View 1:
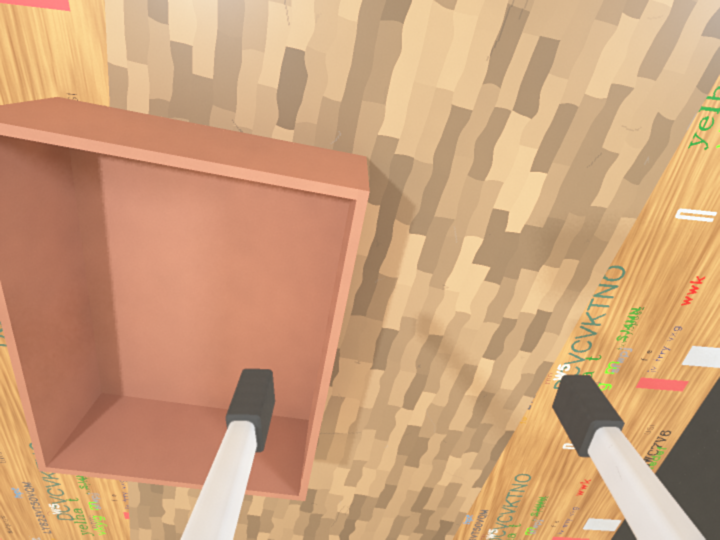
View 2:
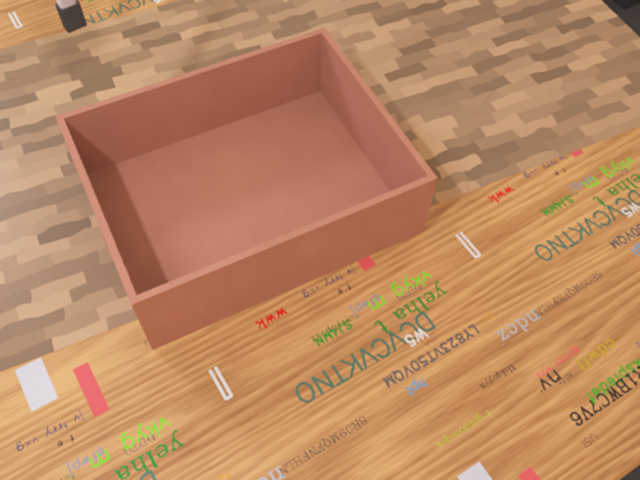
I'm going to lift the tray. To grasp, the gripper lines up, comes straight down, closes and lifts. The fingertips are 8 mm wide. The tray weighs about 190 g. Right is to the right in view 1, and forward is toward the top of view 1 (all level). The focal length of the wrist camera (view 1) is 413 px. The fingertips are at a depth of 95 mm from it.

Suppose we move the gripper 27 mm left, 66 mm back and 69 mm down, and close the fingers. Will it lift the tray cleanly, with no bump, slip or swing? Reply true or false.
false

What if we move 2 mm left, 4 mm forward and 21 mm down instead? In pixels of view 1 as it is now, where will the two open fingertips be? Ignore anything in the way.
(278, 320) and (518, 325)

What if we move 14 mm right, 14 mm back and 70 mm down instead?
(344, 284) and (507, 288)

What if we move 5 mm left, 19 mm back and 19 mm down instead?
(273, 389) and (495, 393)
